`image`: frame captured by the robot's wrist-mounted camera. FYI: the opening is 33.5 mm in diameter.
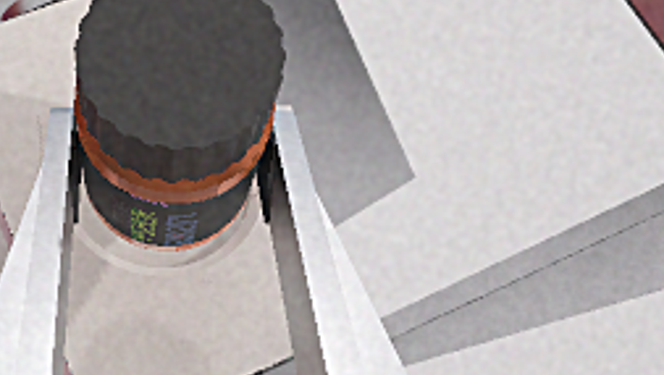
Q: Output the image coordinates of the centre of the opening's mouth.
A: [159, 172]
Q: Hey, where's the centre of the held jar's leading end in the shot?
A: [166, 174]
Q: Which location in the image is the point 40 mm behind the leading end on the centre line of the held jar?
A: [177, 68]
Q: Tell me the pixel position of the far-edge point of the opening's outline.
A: [185, 91]
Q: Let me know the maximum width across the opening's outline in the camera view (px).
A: 190 px
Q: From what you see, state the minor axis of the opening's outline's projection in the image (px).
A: 175 px
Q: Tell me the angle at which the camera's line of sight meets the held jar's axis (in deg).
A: 19°
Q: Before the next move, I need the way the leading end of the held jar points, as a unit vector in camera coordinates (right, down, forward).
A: [0.03, 0.39, 0.92]
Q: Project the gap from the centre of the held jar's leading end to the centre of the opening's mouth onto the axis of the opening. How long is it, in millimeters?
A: 12 mm
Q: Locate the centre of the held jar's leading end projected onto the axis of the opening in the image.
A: [167, 145]
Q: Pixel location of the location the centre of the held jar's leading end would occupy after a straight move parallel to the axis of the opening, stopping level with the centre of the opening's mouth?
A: [157, 199]
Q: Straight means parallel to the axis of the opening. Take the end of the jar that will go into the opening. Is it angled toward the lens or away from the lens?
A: Away from the lens
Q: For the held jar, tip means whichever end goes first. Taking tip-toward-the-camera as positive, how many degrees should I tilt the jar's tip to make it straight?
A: 3 degrees
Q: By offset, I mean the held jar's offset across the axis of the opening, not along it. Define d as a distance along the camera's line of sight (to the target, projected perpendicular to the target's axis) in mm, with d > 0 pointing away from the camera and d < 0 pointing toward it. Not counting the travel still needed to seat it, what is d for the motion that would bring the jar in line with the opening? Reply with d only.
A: 5
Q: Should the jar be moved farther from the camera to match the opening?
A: Yes
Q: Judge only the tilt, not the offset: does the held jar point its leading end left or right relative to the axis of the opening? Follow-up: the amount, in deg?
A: right, 4°
